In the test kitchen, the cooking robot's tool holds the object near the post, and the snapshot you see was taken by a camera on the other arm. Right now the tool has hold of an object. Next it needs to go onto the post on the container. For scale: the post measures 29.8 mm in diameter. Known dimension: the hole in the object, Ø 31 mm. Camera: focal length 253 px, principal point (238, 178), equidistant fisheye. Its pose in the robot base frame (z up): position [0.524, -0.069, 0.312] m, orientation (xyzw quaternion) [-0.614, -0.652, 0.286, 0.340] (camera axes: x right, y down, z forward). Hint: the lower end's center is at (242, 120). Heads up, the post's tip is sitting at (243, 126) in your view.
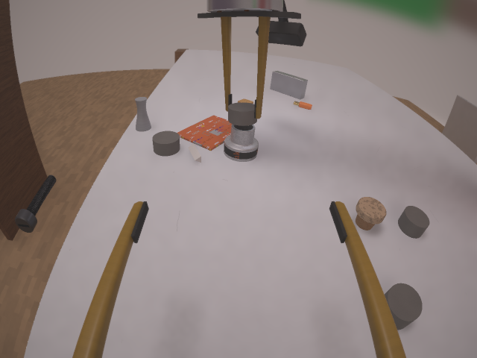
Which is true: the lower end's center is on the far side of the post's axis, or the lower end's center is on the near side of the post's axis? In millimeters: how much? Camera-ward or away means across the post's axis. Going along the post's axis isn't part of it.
Hard to tell from this view: probably between 4.0 mm to the near side and 8.0 mm to the far side. I'd look again from closer, or from another side.
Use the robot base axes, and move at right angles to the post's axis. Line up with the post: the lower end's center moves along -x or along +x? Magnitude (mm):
Can't tell exactly from this view: somewhere between 10.0 mm -x and 3.0 mm +x. I'd look again from closer, or from another side.
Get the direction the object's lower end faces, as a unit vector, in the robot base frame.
[0.05, 0.08, -1.00]
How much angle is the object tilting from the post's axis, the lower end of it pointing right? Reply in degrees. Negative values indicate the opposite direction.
5
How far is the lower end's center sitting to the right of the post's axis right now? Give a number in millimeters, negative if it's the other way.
-1.7
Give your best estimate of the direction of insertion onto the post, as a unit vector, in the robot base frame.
[0.00, 0.00, -1.00]
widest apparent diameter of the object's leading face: 29 px
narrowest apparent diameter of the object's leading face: 10 px
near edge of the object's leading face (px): (241, 125)
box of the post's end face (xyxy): [232, 121, 254, 131]
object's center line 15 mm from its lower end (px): (242, 109)
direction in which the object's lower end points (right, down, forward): [-0.01, 0.82, 0.57]
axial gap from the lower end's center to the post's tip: 7.0 mm
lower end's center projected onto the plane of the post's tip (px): (242, 125)
